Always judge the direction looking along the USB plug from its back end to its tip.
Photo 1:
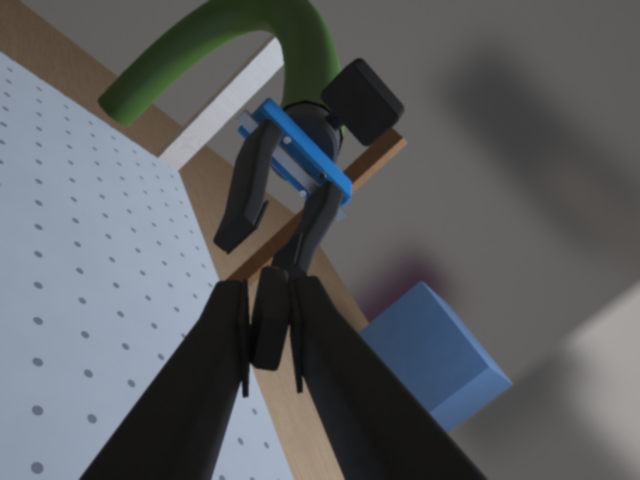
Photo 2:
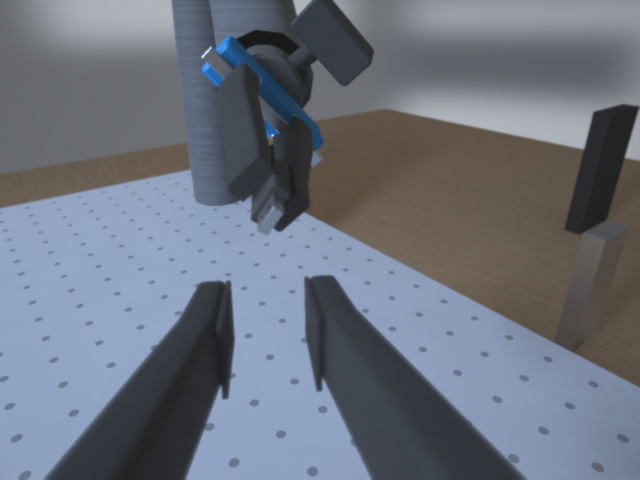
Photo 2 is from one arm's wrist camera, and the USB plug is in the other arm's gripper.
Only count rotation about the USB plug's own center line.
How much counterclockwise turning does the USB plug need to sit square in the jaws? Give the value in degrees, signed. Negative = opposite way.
14

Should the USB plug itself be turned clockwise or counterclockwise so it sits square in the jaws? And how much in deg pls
14° counterclockwise
